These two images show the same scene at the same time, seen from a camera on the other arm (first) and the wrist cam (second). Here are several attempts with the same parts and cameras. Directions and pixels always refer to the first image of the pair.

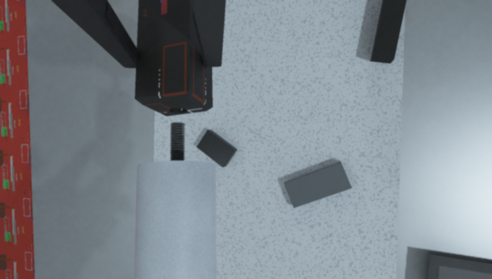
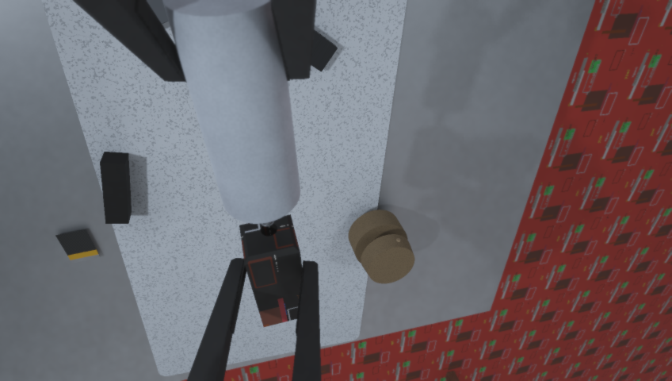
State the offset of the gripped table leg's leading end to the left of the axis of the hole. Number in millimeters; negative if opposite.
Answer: 0.0
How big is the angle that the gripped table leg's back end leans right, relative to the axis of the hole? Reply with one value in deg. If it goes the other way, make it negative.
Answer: 0
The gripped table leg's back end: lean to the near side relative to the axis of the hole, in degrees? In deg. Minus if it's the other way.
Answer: 0

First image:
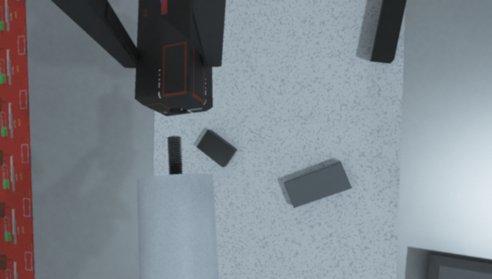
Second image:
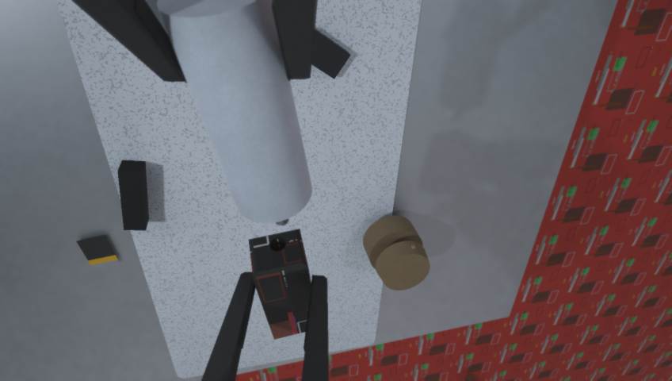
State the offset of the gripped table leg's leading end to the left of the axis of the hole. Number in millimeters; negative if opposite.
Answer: 1.3
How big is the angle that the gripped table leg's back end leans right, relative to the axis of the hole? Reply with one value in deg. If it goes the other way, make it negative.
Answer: 3
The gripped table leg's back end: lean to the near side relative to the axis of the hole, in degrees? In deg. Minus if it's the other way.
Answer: 1

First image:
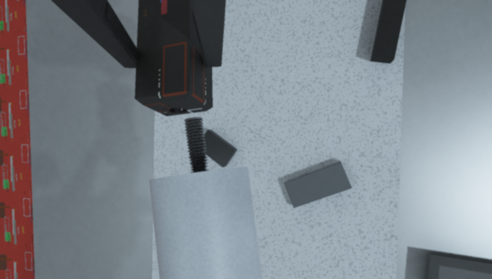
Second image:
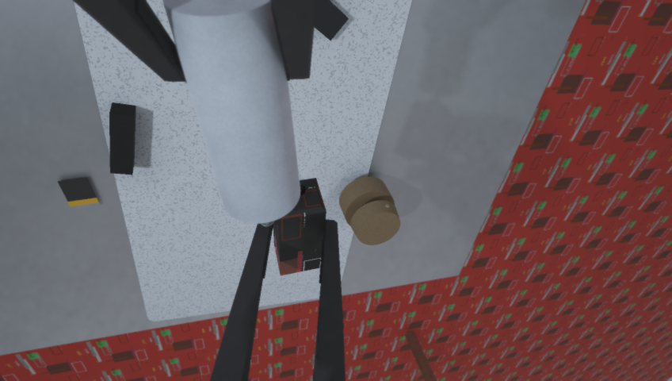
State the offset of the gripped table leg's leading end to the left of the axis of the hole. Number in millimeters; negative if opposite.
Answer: -5.4
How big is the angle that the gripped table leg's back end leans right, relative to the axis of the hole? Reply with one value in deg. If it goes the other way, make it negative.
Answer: 6
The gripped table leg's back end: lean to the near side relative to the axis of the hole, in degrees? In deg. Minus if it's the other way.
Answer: -4

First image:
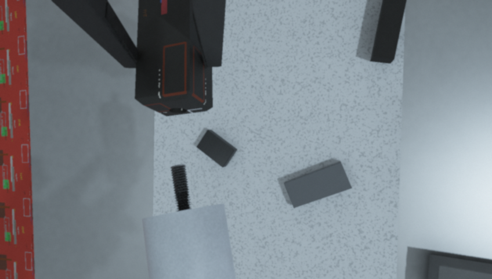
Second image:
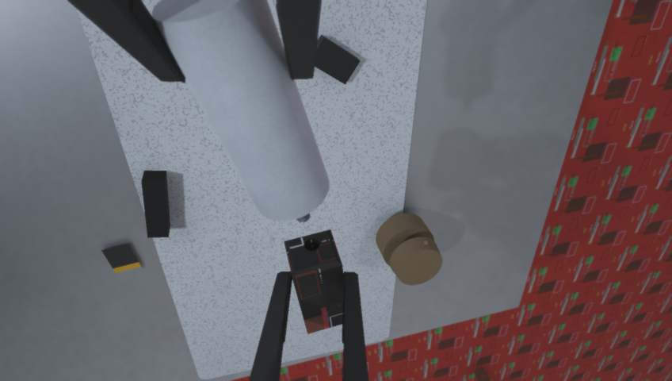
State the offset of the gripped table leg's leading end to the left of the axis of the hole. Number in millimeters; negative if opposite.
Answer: -0.2
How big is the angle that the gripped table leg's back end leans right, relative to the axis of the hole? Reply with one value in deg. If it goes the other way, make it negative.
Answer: 8
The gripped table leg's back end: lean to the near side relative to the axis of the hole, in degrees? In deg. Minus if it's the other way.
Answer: 2
